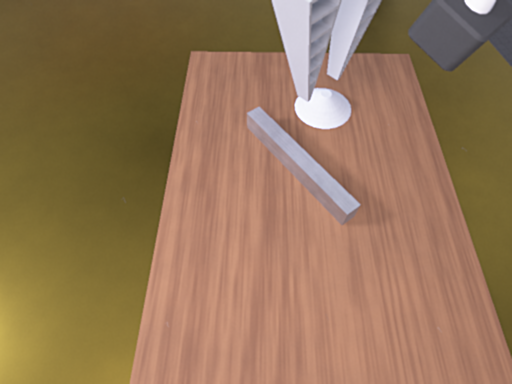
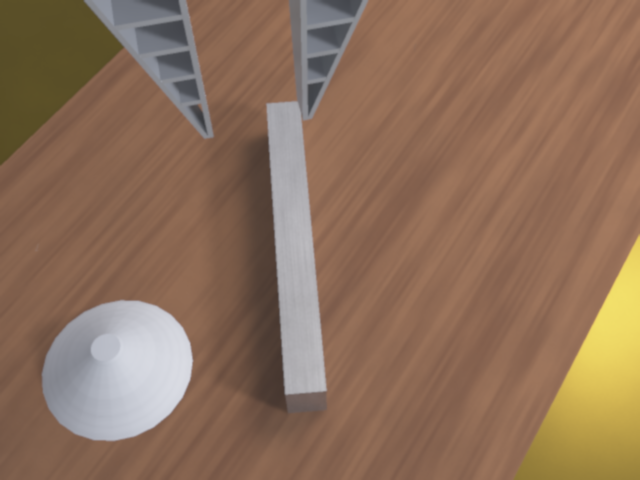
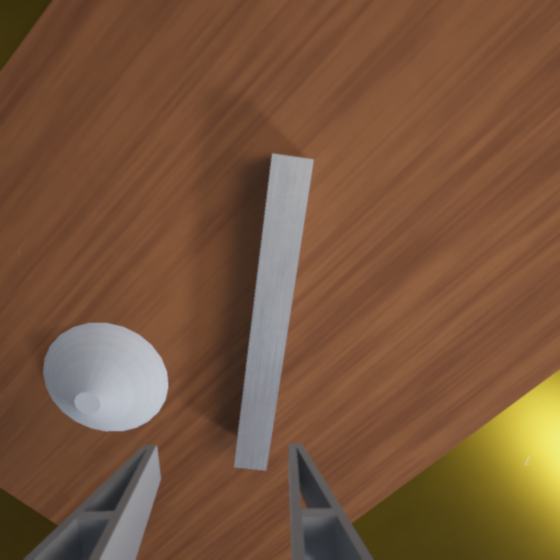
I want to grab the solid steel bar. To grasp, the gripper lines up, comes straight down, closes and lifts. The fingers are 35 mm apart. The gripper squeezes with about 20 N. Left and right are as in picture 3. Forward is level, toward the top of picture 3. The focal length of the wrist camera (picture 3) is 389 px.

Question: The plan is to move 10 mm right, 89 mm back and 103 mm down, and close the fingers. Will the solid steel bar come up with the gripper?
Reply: No.

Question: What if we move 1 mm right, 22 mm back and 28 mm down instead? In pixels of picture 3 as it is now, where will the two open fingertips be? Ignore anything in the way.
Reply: (188, 453) and (287, 452)

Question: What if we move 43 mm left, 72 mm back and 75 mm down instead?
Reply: (129, 470) and (198, 469)

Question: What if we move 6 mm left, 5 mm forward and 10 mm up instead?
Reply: (121, 475) and (265, 473)

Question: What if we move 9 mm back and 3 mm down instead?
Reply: (165, 480) and (287, 479)

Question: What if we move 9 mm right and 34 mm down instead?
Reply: (212, 390) and (311, 389)
